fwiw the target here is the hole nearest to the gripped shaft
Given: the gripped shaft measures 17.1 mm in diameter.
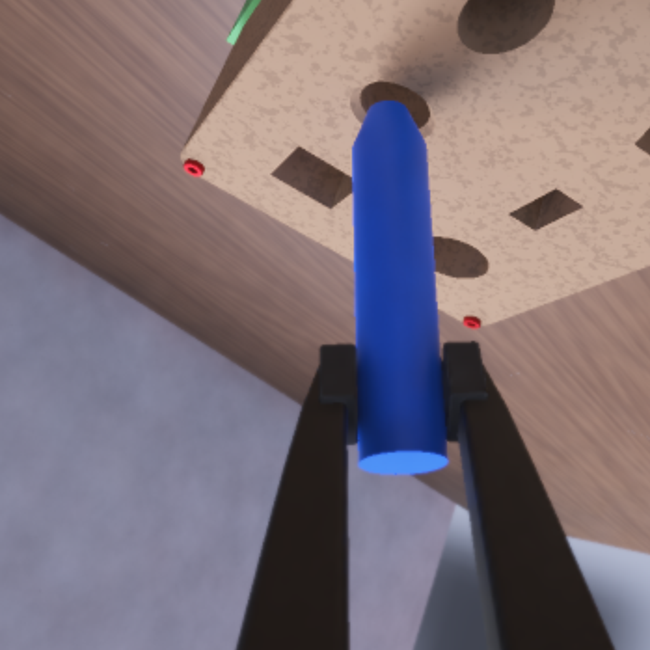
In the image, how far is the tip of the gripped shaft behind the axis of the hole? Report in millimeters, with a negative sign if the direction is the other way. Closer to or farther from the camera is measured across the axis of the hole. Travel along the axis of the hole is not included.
-4
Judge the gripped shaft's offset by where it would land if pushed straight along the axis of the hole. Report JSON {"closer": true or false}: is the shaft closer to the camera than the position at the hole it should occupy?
{"closer": true}
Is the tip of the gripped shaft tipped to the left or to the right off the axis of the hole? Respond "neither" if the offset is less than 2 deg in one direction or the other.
Left
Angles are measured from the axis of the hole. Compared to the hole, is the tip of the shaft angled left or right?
Left.
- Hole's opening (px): [392, 112]
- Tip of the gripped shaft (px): [387, 113]
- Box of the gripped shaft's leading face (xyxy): [367, 100, 408, 126]
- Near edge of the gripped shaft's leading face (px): [392, 100]
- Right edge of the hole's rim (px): [426, 126]
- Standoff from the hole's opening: 4 mm
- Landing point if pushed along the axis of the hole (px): [392, 100]
